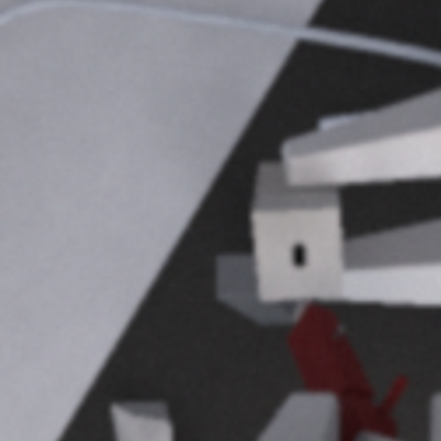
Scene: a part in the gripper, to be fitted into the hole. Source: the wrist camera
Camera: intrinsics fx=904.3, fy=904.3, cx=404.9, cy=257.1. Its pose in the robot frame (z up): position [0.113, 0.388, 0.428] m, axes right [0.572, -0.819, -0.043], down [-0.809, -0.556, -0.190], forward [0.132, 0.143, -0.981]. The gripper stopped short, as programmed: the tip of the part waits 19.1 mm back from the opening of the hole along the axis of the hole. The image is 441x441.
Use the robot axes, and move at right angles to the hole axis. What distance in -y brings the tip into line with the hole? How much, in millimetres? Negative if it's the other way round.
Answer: -0.8
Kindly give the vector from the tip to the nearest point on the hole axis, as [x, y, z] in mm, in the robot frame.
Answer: [0.3, 0.8, 0.6]
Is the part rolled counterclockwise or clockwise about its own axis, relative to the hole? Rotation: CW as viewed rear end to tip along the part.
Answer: clockwise
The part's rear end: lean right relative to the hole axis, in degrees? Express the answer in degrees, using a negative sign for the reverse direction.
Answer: +12
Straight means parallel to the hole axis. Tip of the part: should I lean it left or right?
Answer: Right.
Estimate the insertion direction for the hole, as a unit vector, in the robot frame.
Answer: [0.40, 0.44, -0.80]
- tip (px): (301, 306)
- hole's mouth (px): (299, 255)
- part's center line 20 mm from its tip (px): (327, 364)
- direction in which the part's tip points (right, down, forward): [-0.30, -0.39, 0.87]
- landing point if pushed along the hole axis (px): (302, 259)
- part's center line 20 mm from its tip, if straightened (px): (300, 368)
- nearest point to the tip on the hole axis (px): (297, 302)
